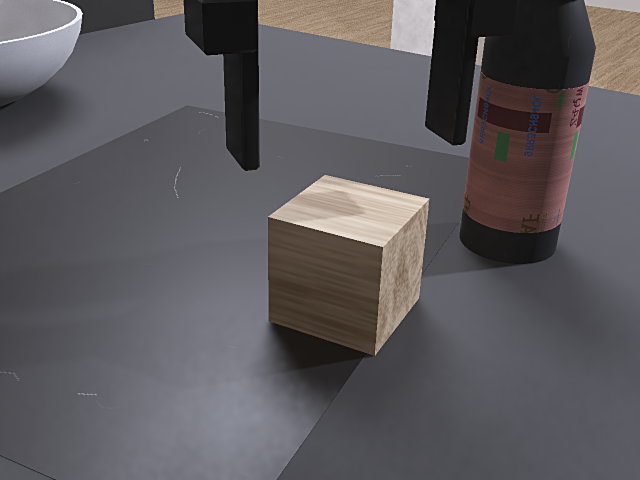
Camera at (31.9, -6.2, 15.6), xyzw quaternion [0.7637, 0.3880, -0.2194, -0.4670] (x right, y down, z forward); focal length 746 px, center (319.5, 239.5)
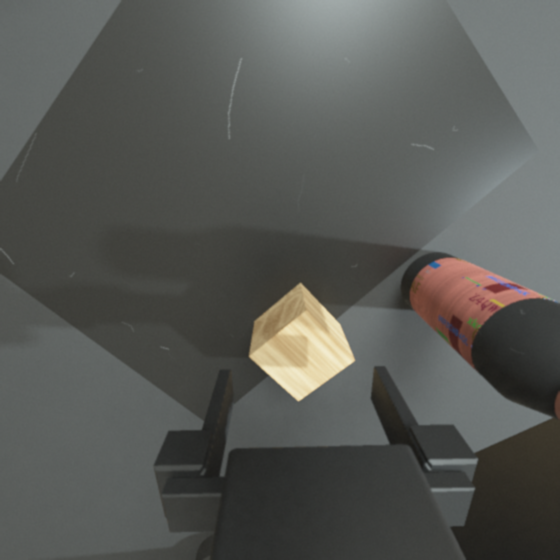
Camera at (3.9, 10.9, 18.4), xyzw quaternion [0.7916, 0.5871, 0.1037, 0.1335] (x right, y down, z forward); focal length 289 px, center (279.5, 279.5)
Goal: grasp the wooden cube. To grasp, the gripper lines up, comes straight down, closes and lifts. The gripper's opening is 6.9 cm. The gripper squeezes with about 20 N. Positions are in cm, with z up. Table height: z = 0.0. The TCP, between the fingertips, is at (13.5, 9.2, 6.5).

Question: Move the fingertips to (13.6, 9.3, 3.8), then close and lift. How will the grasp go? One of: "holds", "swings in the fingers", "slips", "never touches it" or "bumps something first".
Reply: holds

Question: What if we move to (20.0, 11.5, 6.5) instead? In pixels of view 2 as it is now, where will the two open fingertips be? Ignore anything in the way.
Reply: (309, 464) and (432, 462)

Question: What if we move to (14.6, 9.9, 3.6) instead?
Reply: (255, 362) and (369, 360)
